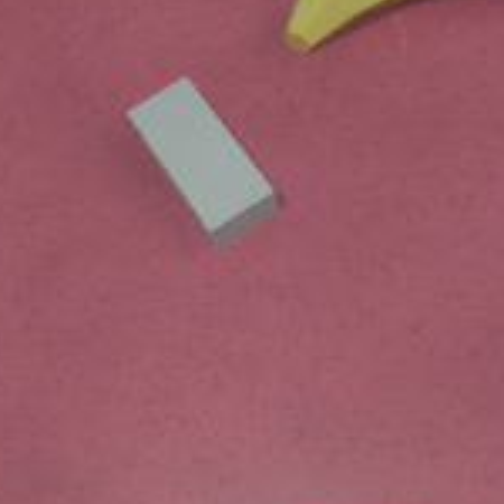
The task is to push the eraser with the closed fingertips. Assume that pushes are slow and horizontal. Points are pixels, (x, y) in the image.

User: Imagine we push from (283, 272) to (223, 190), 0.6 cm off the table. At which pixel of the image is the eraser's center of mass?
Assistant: (201, 160)

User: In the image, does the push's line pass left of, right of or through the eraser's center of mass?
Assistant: Through it

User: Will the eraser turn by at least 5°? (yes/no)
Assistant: no
